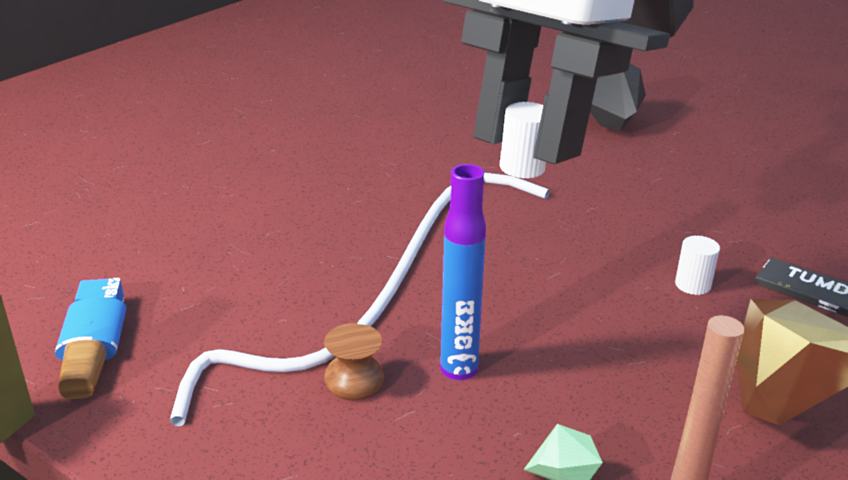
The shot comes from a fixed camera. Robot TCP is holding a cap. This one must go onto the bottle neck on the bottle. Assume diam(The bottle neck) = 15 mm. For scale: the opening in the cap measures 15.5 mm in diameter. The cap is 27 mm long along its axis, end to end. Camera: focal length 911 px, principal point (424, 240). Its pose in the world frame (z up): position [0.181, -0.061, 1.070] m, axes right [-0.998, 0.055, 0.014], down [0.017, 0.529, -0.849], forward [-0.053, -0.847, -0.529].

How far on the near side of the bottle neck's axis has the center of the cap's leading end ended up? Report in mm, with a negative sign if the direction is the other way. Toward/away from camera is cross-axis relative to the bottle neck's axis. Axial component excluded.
-6.3
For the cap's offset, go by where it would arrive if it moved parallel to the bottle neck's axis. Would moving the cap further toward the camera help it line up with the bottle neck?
Yes
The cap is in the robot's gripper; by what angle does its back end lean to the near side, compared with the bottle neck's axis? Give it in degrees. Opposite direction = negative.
1.4
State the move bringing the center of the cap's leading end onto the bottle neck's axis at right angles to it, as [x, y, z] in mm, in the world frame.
[25.2, 2.6, 0.0]
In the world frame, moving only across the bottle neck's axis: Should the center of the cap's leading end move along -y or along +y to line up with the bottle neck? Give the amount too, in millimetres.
+y, 2.6 mm
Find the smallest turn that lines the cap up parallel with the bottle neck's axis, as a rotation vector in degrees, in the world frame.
[2, 2, 0]
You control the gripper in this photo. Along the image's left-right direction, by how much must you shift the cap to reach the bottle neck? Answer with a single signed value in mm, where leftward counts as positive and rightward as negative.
+24.5 mm
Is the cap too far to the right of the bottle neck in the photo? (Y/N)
Y
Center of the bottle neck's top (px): (467, 171)
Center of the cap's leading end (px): (522, 166)
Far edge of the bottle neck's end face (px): (468, 164)
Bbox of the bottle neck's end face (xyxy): [451, 163, 484, 179]
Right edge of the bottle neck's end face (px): (484, 172)
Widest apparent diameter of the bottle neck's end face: 33 px
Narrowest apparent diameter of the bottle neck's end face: 15 px
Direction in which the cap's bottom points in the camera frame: [-0.05, 0.83, 0.55]
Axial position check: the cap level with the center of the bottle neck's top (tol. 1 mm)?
Yes
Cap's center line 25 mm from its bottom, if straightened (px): (526, 116)
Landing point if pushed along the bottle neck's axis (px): (522, 168)
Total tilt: 2.7 degrees
